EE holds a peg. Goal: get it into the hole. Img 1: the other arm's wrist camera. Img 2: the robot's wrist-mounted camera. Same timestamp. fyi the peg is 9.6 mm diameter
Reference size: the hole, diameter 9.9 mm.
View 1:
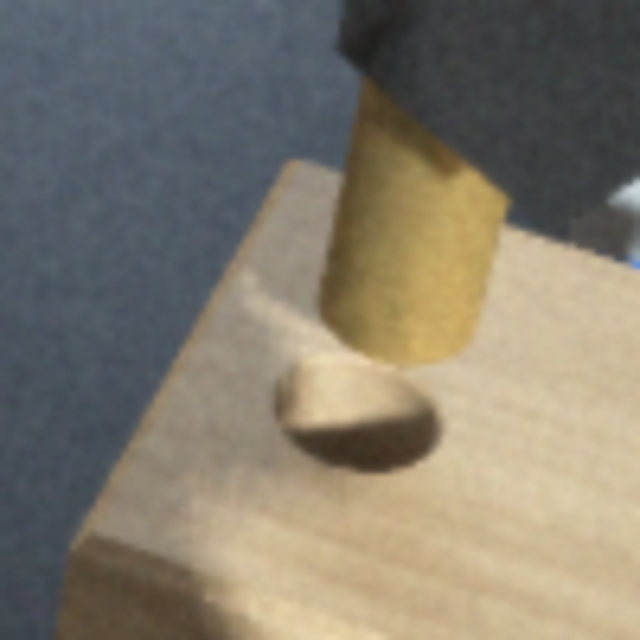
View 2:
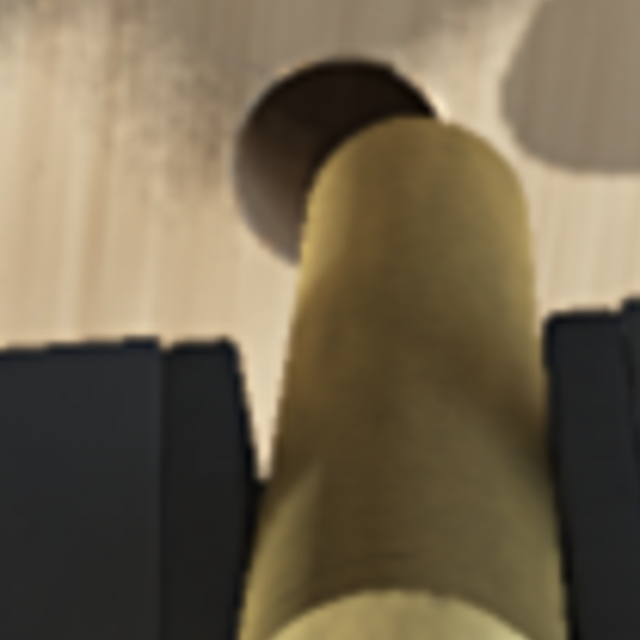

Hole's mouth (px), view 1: (357, 412)
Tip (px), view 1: (394, 323)
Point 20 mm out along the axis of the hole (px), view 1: (415, 153)
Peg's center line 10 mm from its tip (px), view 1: (422, 199)
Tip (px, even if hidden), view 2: (418, 217)
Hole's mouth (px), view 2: (343, 167)
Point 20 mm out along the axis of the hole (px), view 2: (344, 319)
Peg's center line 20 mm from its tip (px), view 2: (412, 386)
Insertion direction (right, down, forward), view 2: [0.02, -0.34, 0.94]
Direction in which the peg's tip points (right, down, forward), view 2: [0.06, -0.34, 0.94]
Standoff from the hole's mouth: 4.8 mm
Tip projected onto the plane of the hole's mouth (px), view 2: (416, 185)
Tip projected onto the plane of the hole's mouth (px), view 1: (380, 382)
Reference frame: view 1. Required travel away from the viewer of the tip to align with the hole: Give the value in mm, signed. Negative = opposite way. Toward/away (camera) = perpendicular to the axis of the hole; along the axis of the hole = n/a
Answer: -3.2
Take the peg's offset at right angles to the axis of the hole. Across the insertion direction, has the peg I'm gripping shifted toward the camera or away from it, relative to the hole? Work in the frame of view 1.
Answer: It has shifted away from the camera.
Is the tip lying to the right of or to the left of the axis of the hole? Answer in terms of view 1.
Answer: Right
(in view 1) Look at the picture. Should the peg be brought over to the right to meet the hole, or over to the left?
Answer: left
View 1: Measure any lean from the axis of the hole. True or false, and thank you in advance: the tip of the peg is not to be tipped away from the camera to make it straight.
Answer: True
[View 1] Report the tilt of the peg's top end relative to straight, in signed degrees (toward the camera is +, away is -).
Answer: +2.2°
